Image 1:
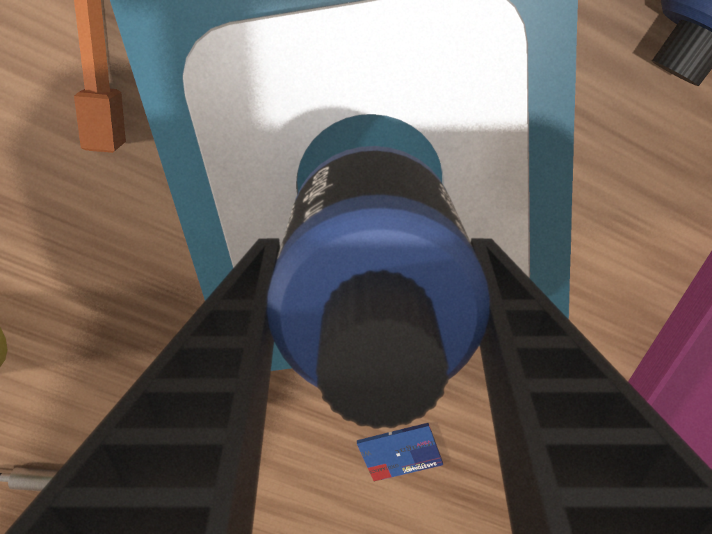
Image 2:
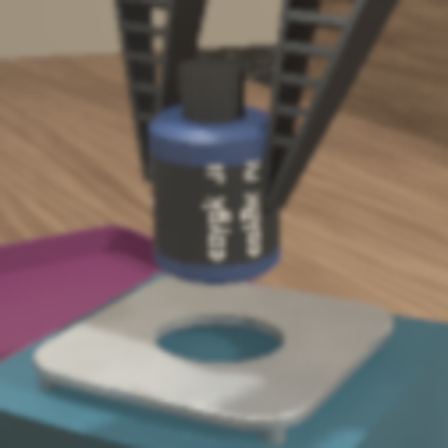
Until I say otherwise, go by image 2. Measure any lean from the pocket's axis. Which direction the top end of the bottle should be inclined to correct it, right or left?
It should be inclined to the right.
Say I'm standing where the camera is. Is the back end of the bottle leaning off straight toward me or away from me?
Toward
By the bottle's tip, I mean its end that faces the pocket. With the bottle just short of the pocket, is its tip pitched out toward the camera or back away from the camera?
Back away from the camera
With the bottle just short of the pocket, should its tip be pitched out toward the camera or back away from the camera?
Out toward the camera
